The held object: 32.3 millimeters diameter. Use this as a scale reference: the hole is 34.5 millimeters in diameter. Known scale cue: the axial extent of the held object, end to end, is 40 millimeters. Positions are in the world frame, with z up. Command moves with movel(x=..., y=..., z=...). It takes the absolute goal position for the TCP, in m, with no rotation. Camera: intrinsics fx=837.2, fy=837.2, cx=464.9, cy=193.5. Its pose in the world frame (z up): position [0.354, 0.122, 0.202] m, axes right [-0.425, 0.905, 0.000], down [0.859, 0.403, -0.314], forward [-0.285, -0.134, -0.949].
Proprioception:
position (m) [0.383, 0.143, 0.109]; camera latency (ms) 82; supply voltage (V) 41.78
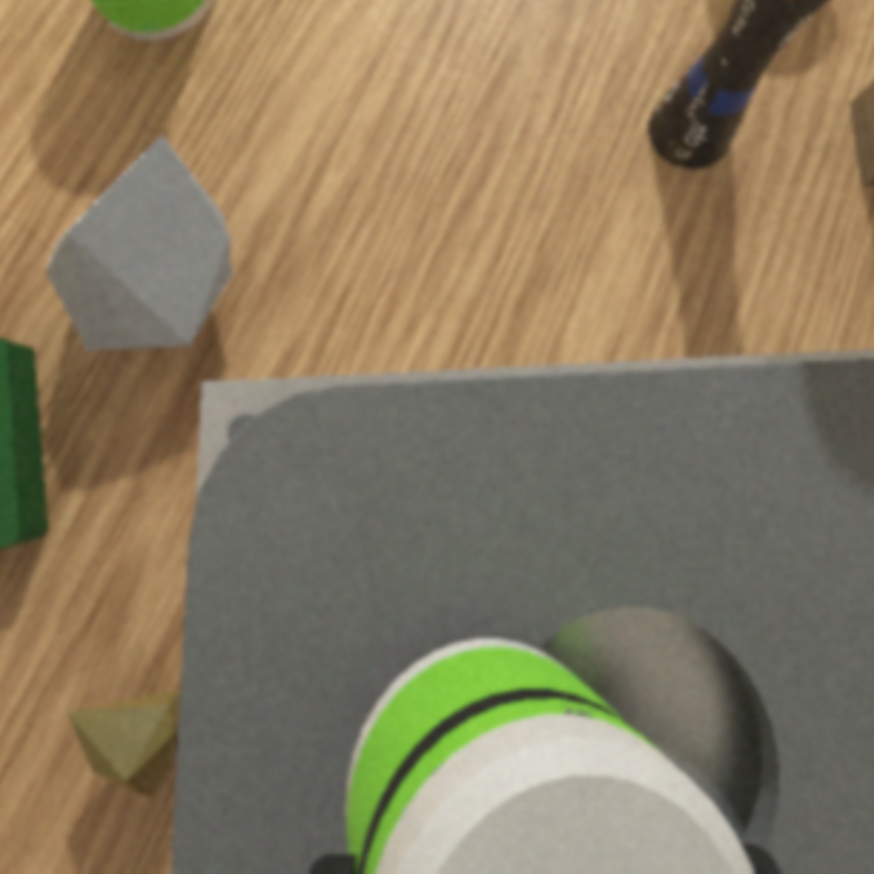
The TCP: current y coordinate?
0.143 m

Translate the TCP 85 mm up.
movel(x=0.383, y=0.143, z=0.194)

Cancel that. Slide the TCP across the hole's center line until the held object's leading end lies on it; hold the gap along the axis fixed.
movel(x=0.373, y=0.160, z=0.109)
